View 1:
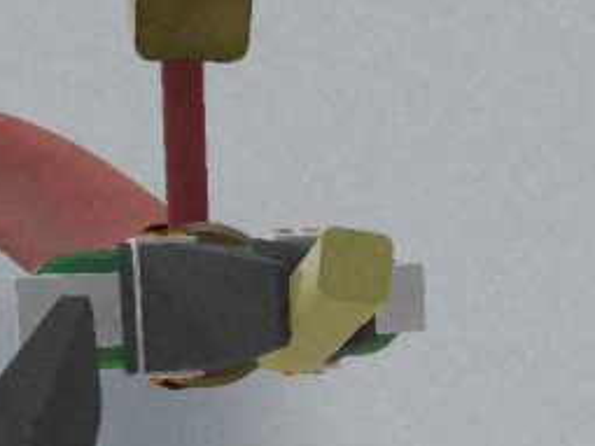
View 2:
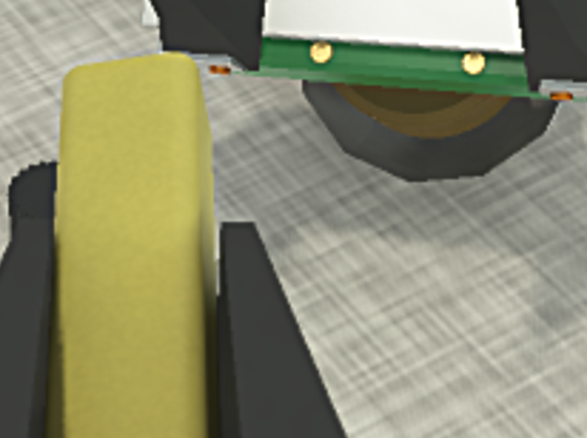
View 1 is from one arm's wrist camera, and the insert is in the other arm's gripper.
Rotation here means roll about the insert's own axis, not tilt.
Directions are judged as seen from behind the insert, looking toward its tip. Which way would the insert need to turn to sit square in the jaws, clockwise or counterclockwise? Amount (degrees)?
clockwise, 11°
